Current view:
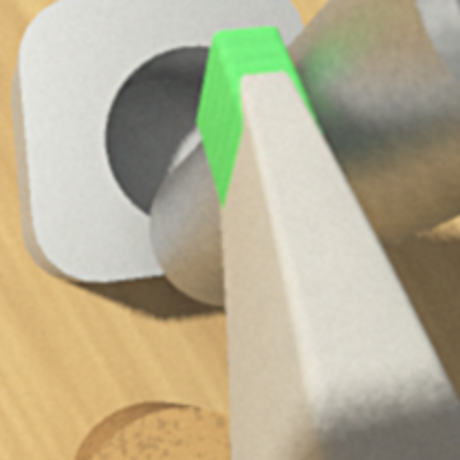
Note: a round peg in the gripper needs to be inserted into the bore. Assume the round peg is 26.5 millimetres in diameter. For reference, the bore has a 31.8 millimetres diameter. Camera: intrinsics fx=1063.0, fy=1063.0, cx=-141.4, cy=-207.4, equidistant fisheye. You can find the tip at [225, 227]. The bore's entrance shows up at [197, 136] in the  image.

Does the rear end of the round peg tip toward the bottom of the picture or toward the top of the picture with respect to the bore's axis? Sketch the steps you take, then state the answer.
Tip at [225, 227]
50 mm back along its center line: [331, 155]
If it were straight, that would be at [323, 202]
The difference has a component of 46.2 px toward the top of the picture
At about 8.21 px/mm, that's 46.2 / 8.21 = 5.6 mm
Its rear end leans asin(5.6 / 50) = 6° that way, so its tip points toward the bottom of the picture
So: Up
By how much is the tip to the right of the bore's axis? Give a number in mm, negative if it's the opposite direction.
2.9
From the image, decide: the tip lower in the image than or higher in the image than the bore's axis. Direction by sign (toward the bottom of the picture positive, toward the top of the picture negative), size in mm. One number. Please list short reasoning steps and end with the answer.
Tip at [225, 227], bore at [197, 136]
Gap along the axis ≈ 4.1 mm
Pushed straight in, it lands at [220, 229]
Its miss has a component of 94.7 px toward the bottom of the picture
Scale that way ≈ 5.84 px/mm
Offset = 94.7 / 5.84 = 16.2 mm
So: 16.2
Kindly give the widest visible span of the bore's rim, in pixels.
184
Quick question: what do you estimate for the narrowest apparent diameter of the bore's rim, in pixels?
180
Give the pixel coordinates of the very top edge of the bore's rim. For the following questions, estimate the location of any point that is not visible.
[189, 45]
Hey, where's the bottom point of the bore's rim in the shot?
[203, 228]
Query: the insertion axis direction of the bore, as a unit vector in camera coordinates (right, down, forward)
[0.09, 0.44, 0.89]
